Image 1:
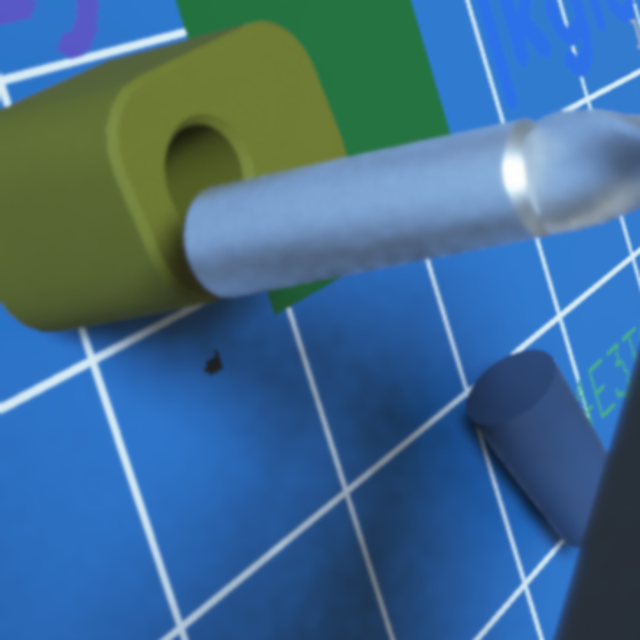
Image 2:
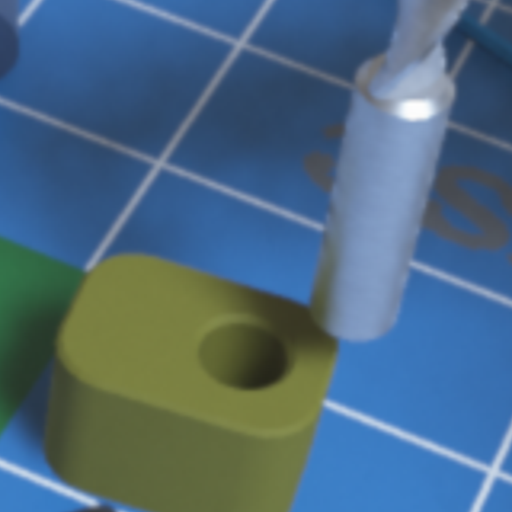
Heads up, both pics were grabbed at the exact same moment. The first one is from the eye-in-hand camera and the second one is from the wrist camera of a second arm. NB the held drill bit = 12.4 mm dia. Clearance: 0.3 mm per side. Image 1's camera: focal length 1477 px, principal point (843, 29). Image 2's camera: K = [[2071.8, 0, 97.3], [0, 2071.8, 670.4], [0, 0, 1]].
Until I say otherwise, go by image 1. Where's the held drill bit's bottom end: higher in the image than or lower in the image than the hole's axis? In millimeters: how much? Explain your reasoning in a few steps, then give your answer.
Leading end at (215, 243), hole at (211, 175)
Gap along the axis ≈ 8.5 mm
Pushed straight in, it lands at (154, 255)
Its miss has a component of 66.7 px toward the bottom of the picture
Scale that way ≈ 8.66 px/mm
Offset = 66.7 / 8.66 = 7.7 mm
So: 7.7 mm lower

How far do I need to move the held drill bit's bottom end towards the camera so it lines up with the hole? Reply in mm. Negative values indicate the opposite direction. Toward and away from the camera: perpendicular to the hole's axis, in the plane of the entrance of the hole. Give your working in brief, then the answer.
Image 1: leading end at (215, 243), hole at (211, 175)
Image 2: leading end at (351, 315), hole at (244, 351)
Let g be the gap along the axis, d the offset away from image 1's camera, and s the offset downward in image 1
s ≈ 7.7 mm
In image 1 it looks -1.1 mm out along the axis: 0.76 g + 0.65 d - 0.02 s = -1.1
In image 2 it looks 13.3 mm across the axis (right is positive): -0.93 d + 0.36 s = 13.3
Solving: g = 8.4 mm, d = -11.3 mm
So: -11.3

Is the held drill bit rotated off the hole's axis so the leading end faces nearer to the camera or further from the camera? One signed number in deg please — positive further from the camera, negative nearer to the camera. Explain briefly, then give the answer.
If it were straight, the held drill bit would be seen about 49° from end-on
It's seen about 51° from end-on
Its tail end leans 51 - 49 = 2° further from the camera, so its leading end points nearer to the camera
So: -2
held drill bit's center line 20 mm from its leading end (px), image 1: (372, 210)
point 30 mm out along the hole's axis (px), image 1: (425, 127)
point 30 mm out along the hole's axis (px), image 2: (281, 193)
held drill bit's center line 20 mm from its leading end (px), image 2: (376, 205)
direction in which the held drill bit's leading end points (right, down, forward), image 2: [-0.07, 0.59, 0.81]
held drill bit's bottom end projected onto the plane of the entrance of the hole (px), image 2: (338, 357)

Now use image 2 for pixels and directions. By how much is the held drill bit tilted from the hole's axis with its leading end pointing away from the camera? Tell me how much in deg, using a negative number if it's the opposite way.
-1

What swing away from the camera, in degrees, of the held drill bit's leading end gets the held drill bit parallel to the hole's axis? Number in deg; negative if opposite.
1

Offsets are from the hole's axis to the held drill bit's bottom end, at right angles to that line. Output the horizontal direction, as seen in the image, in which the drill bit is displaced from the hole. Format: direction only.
right
